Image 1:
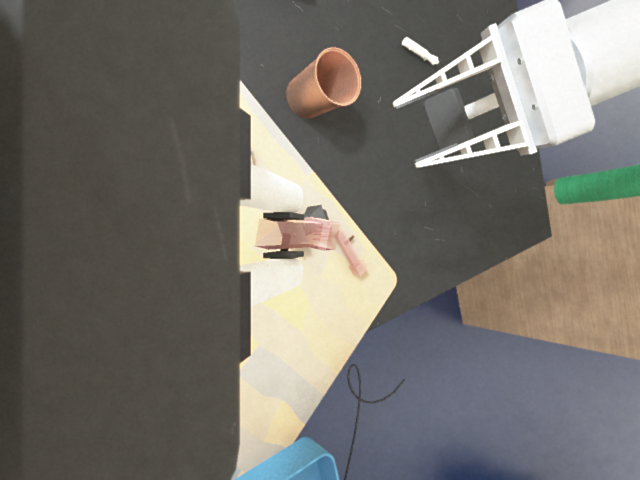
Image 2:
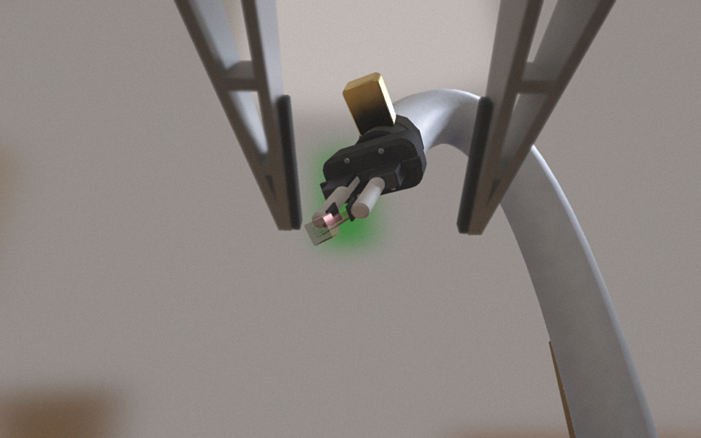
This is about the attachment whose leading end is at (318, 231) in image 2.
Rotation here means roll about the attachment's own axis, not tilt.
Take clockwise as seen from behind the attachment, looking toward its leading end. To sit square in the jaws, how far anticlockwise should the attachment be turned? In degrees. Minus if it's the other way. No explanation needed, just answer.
12
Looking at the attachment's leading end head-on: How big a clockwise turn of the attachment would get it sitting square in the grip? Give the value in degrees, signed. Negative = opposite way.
12
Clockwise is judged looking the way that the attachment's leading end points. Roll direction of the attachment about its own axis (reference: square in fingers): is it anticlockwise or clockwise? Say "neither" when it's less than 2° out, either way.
Clockwise
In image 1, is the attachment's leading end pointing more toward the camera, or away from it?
Away
